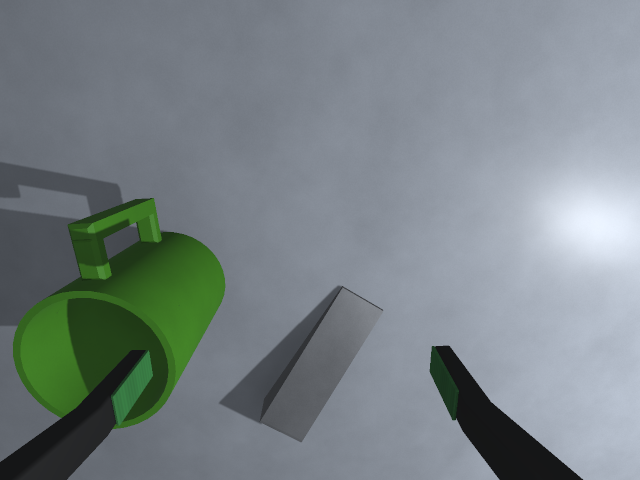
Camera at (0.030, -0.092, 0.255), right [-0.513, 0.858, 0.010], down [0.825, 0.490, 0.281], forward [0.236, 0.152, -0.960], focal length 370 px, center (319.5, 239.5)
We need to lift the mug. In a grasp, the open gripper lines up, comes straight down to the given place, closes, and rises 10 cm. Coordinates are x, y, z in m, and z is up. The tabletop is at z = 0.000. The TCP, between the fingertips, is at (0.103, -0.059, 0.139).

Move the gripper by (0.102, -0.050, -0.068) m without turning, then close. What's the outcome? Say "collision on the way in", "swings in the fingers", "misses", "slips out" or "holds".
slips out
